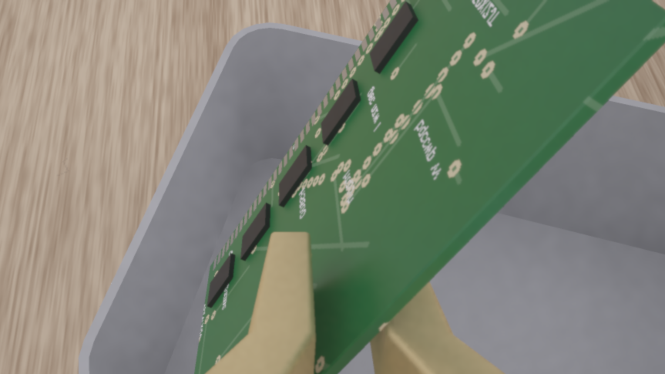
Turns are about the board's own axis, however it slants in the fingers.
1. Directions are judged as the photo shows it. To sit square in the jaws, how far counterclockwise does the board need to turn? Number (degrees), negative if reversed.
30
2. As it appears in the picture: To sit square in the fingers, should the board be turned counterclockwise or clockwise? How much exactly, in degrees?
30° counterclockwise
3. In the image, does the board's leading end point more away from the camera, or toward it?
away
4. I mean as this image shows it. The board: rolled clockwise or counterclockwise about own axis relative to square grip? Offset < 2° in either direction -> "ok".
clockwise
